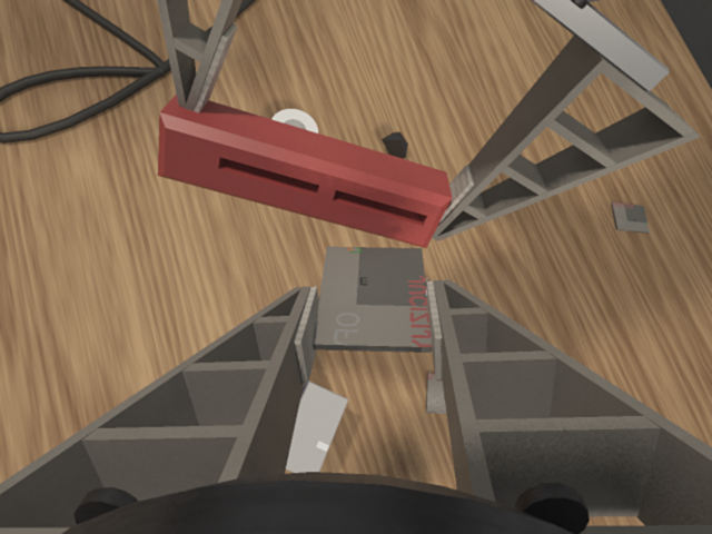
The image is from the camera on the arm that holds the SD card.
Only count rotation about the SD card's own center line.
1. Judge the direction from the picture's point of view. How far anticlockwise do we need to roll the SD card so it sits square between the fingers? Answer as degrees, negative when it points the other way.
5
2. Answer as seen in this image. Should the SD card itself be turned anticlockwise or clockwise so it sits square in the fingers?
Anticlockwise
